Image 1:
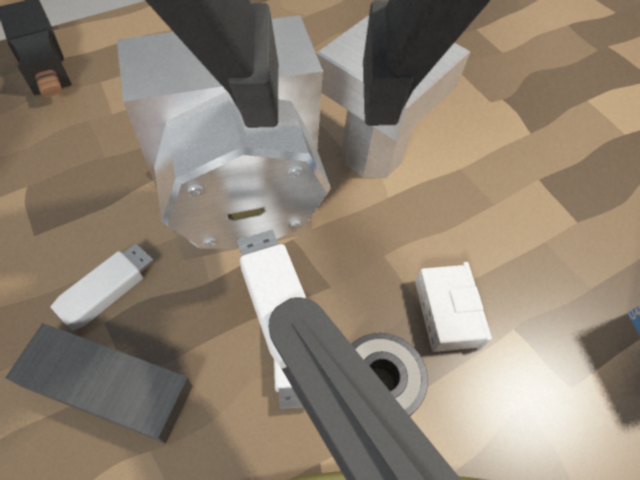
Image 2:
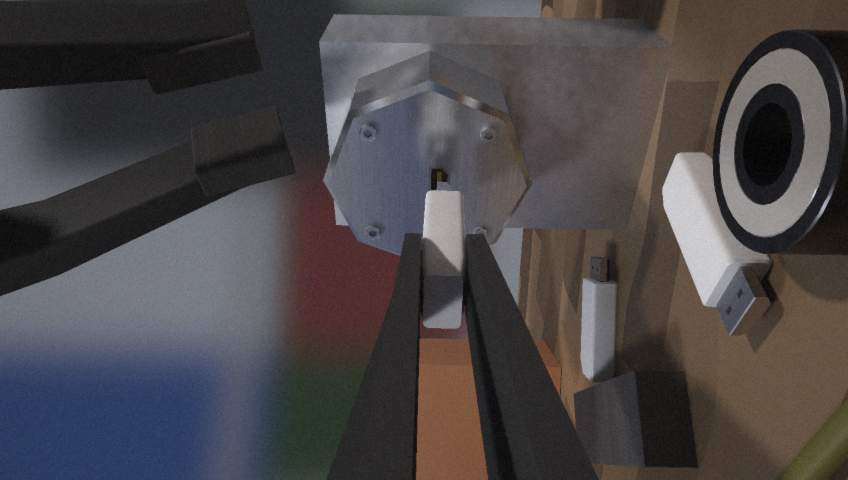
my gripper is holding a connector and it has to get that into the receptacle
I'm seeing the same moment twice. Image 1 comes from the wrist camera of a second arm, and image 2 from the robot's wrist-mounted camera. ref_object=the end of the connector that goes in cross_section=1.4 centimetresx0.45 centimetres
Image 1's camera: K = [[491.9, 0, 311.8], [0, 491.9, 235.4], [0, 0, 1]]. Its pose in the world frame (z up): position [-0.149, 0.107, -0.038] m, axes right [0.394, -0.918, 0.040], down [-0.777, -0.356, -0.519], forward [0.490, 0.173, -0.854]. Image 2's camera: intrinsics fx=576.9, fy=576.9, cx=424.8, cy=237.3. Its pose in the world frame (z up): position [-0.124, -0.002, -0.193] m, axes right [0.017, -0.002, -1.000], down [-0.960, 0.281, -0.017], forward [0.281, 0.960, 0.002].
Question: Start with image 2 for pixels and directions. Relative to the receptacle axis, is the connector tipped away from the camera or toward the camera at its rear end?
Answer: Toward

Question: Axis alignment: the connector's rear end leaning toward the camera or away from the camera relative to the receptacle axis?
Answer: Toward

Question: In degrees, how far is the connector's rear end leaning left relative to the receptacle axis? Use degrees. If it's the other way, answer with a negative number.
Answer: 1.1

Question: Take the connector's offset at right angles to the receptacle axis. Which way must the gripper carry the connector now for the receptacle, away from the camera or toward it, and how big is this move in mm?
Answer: Away from the camera, 1 mm.

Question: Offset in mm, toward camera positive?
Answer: 1 mm

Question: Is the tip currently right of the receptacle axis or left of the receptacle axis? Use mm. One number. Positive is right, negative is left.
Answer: 1

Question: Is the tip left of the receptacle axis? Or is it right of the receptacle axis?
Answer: Right

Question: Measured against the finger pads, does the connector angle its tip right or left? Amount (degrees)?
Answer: Right, 1.6°
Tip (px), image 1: (255, 237)
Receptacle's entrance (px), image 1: (246, 214)
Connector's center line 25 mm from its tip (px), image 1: (276, 293)
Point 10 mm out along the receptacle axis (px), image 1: (251, 236)
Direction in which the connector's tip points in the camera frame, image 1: [-0.36, -0.79, 0.49]
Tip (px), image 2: (444, 203)
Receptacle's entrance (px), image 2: (439, 189)
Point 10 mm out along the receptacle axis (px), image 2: (439, 206)
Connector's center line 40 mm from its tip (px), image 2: (443, 278)
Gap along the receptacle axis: 10 mm
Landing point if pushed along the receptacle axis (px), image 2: (443, 186)
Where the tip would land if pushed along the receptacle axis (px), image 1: (249, 215)

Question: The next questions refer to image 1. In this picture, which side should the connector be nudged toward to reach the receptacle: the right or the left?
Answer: It should be nudged toward the left.

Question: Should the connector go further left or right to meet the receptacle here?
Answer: left
